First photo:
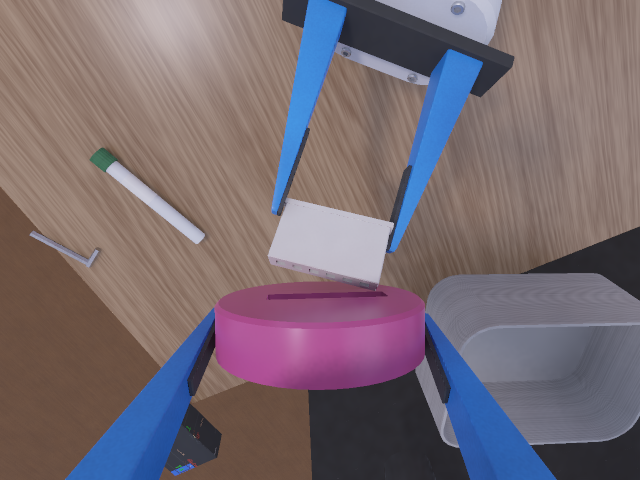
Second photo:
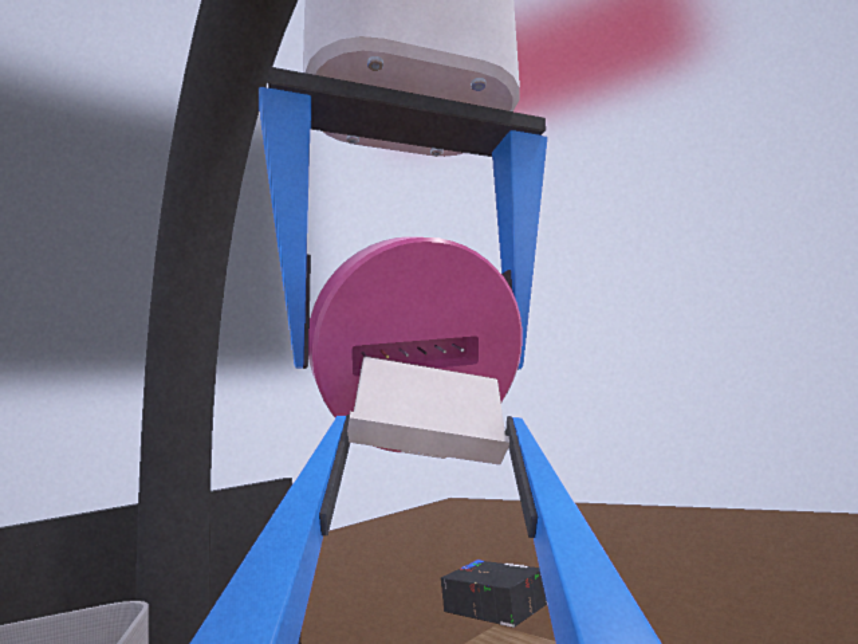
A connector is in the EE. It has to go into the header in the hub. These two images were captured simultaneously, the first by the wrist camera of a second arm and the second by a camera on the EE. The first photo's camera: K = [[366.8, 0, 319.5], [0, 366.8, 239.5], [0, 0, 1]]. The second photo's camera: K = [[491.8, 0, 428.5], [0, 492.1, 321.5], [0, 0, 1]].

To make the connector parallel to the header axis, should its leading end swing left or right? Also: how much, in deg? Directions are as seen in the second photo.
17.8 degrees left

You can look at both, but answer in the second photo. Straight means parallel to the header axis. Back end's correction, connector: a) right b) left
a

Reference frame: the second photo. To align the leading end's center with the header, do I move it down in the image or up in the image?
up

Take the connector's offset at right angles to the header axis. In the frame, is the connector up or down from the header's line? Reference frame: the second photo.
It's down from the line in the frame.

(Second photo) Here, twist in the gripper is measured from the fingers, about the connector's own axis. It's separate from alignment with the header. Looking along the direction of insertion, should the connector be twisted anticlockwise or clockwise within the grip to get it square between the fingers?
anticlockwise

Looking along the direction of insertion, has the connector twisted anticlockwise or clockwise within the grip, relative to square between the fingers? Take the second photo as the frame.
clockwise

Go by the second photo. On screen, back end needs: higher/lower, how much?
Higher, 25.0°

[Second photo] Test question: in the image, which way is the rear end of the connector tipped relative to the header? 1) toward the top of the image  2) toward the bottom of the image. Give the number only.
2

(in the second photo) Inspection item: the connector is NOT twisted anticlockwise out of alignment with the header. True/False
True

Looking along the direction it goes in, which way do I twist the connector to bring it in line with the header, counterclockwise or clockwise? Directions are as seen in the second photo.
Twist it 8.2° counterclockwise.
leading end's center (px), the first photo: (322, 273)
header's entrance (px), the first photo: (327, 295)
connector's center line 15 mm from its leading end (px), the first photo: (332, 236)
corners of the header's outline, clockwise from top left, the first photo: (267, 294), (381, 291), (389, 296), (266, 299)
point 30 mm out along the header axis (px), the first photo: (326, 205)
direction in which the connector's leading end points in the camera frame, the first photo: [-0.26, 0.87, -0.41]
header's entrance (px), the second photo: (418, 355)
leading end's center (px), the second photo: (428, 378)
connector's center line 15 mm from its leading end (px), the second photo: (428, 416)
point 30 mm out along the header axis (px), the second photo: (456, 384)
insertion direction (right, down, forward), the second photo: [-0.33, -0.17, 0.93]
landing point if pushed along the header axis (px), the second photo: (421, 372)
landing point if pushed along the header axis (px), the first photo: (322, 292)

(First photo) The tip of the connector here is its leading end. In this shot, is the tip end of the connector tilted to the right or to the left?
It's tilted to the left.

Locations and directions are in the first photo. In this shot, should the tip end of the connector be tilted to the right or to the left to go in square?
It should be tilted to the right.
